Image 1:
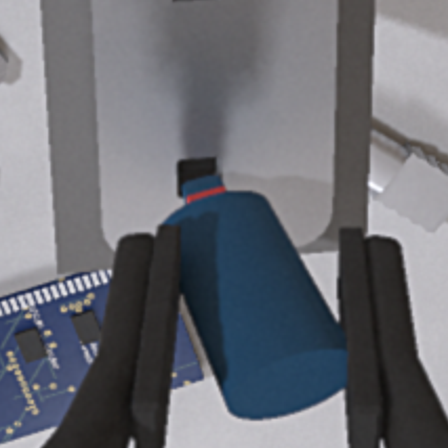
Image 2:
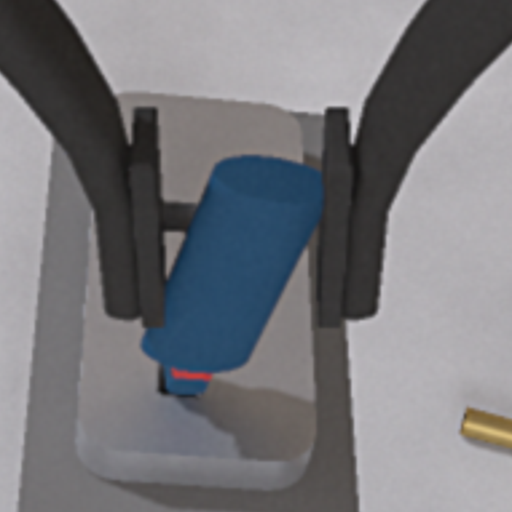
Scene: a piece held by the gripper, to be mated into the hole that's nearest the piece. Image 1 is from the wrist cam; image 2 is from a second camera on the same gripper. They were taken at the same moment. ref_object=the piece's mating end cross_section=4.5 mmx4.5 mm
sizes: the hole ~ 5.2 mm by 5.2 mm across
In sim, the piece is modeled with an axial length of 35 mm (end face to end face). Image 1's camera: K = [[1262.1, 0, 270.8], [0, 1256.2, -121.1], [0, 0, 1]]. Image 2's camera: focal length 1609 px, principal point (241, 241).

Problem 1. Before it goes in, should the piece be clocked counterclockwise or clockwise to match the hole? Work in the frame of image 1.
clockwise
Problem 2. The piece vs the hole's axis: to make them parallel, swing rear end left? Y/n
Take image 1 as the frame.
yes
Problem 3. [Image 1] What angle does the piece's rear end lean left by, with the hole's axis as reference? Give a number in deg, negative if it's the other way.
-10
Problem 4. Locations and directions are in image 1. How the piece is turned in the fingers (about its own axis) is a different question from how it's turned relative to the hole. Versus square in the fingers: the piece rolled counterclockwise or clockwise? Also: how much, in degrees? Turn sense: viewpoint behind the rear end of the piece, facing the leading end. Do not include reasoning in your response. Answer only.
counterclockwise, 8 degrees
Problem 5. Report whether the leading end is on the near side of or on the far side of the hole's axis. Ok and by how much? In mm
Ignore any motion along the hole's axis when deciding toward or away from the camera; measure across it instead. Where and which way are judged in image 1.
far side, 1.2 mm
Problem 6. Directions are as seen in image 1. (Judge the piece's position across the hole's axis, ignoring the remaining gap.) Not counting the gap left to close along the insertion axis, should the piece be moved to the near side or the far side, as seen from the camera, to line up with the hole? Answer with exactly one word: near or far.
near
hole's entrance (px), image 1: (199, 177)
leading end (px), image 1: (199, 188)
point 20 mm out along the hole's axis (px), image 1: (216, 286)
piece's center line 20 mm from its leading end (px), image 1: (248, 290)
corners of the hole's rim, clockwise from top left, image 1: (176, 160), (221, 156), (221, 195), (177, 198)
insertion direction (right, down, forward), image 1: [-0.14, -0.33, 0.93]
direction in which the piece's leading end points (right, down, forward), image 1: [-0.30, -0.29, 0.91]
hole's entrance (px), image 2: (180, 378)
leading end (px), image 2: (179, 384)
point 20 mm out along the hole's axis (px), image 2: (200, 266)
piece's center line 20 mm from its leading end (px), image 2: (231, 273)
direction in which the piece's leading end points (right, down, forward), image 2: [-0.30, 0.66, 0.69]
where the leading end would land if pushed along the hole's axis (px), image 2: (179, 386)
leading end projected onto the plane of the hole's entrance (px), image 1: (199, 187)
